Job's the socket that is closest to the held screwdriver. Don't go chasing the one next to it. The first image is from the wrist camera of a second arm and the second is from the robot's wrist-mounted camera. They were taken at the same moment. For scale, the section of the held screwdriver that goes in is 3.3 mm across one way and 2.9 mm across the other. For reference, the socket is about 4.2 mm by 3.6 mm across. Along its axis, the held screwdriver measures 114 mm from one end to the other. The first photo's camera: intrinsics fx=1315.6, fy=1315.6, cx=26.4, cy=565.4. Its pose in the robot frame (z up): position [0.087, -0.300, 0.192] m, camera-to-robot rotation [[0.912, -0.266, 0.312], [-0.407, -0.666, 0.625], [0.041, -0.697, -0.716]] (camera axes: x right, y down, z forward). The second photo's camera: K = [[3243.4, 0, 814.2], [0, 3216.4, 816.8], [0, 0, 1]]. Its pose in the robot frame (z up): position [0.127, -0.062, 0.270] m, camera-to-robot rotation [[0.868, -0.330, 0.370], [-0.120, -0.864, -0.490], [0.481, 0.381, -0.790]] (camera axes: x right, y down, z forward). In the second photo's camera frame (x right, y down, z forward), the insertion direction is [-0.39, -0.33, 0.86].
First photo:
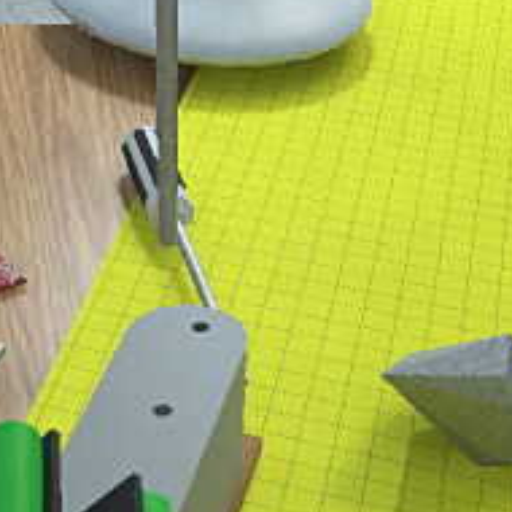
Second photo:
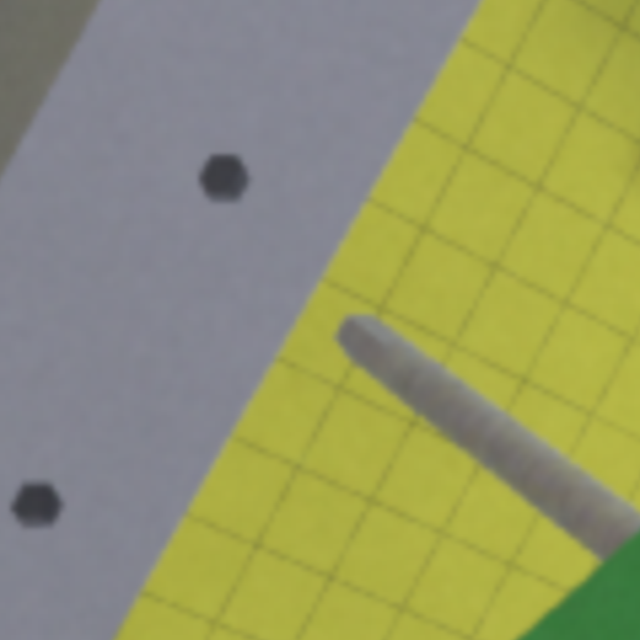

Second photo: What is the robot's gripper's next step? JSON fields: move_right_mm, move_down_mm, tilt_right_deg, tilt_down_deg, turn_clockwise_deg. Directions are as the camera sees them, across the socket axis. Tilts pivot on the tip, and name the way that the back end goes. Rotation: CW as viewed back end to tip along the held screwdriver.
{"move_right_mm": 0.1, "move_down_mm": -4.3, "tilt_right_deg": 0, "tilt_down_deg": 0, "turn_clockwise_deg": 2}
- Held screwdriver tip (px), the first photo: (168, 243)
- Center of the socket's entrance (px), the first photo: (162, 410)
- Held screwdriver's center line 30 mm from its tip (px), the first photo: (167, 67)
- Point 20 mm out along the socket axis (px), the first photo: (161, 320)
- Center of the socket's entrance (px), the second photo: (224, 178)
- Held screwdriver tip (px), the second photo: (358, 334)
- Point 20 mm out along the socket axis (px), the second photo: (289, 223)
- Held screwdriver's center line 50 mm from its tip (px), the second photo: (606, 525)
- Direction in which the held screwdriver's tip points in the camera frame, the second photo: [-0.39, -0.33, 0.86]
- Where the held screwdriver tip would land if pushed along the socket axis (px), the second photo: (226, 235)
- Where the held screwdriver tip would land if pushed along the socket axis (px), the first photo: (169, 423)
